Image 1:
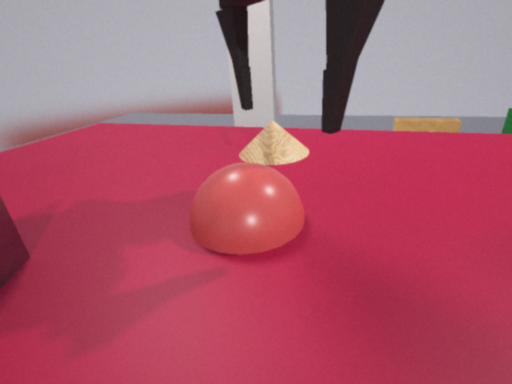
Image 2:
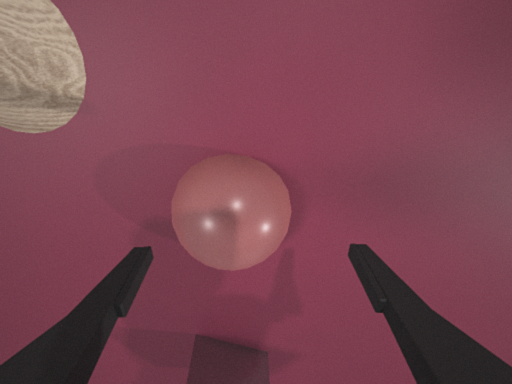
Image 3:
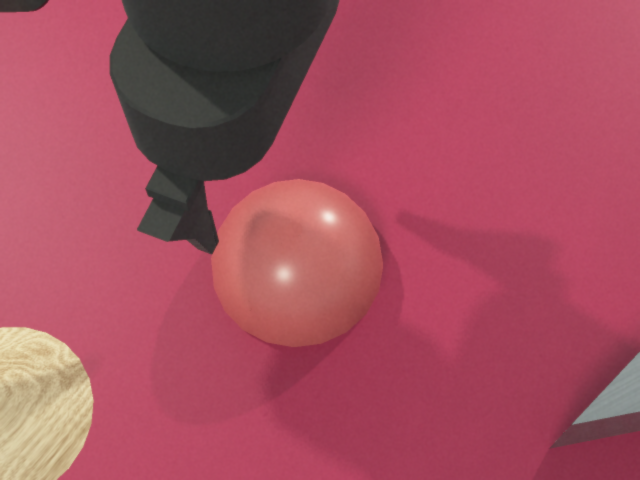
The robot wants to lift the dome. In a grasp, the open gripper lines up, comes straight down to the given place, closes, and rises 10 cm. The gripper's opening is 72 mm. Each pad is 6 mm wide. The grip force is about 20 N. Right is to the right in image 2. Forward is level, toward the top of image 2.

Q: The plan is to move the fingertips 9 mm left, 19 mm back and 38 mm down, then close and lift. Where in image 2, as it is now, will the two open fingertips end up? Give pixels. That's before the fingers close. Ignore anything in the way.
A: (166, 232) and (302, 230)

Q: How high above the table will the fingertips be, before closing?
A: 24 mm

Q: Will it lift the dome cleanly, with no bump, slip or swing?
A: No
